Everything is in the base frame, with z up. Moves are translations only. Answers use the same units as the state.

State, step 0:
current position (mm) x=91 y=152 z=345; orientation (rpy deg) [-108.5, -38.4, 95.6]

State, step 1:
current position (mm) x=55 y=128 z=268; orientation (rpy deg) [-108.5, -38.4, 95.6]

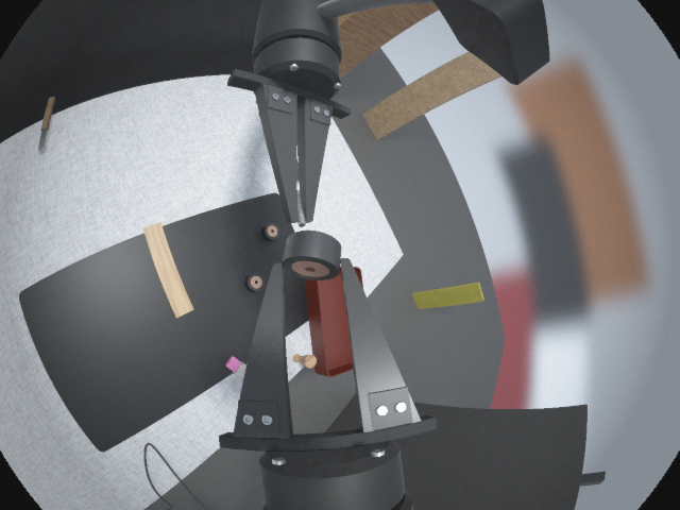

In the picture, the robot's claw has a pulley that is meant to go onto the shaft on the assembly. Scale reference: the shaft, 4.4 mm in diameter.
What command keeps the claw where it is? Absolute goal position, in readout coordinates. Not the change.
x=55 y=128 z=268
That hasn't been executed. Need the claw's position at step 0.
x=91 y=152 z=345
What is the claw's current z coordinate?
268 mm
